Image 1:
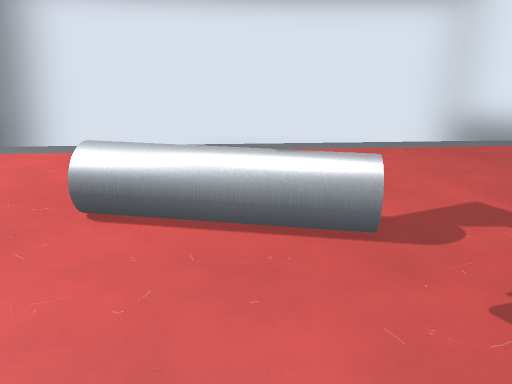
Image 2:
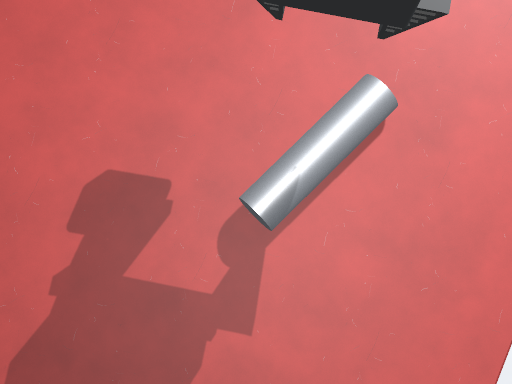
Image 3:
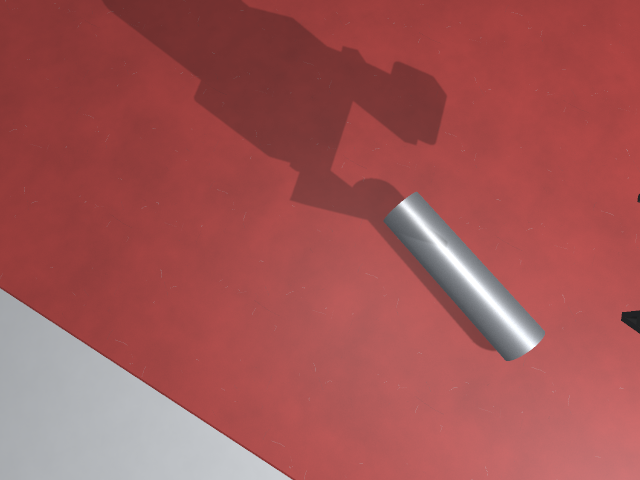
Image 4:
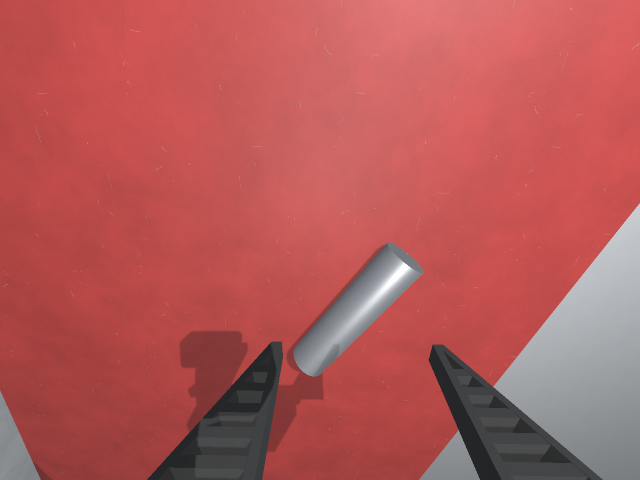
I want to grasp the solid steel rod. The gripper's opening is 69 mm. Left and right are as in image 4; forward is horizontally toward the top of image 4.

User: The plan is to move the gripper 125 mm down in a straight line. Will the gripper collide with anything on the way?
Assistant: Yes
